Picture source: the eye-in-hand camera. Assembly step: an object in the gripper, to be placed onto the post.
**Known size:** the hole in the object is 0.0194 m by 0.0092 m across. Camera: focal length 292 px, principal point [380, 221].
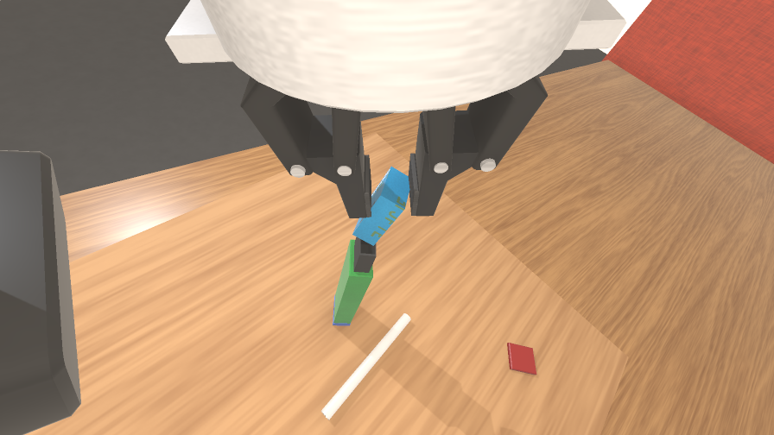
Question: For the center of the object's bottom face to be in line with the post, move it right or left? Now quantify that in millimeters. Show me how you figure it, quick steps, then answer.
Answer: Bottom at [368, 224], post at [367, 239]
Gap along the axis ≈ 13.8 mm
Pushed straight on, it lands at [363, 239]
Its miss has a component of 4.2 px left
Scale that way ≈ 1.89 px/mm
Offset = 4.2 / 1.89 = 2.2 mm
Answer: 2.2 mm right
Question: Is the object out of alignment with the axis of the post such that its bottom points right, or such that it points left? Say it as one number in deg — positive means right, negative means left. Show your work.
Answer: Bottom at [368, 224]
20 mm back along its center line: [387, 199]
If it were straight, that would be at [377, 199]
The difference has a component of 10.0 px right
At about 2.27 px/mm, that's 10.0 / 2.27 = 4.4 mm
Its tail end leans asin(4.4 / 20) = 13° that way, so its bottom points left
Answer: -13
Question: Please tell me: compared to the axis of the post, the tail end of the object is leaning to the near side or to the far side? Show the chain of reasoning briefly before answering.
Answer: If it were straight, the object would be seen about 36° from end-on
It's seen about 45° from end-on
Its tail end leans 45 - 36 = 9° to the far side, so its bottom points to the near side
Answer: far side
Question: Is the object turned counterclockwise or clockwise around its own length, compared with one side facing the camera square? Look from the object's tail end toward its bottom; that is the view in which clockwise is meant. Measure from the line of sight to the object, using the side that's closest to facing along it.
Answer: counterclockwise
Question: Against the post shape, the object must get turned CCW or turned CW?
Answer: CCW
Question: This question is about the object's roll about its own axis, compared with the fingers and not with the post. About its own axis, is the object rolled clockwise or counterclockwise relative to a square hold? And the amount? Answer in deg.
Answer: 16° clockwise
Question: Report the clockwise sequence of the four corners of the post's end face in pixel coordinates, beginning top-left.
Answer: [360, 224], [375, 225], [376, 256], [359, 254]
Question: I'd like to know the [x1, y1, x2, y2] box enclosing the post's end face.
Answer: [359, 224, 376, 256]
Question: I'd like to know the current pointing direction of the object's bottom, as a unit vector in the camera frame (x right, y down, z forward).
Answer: [-0.46, 0.57, 0.68]
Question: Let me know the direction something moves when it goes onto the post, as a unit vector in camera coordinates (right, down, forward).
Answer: [-0.22, 0.56, 0.80]
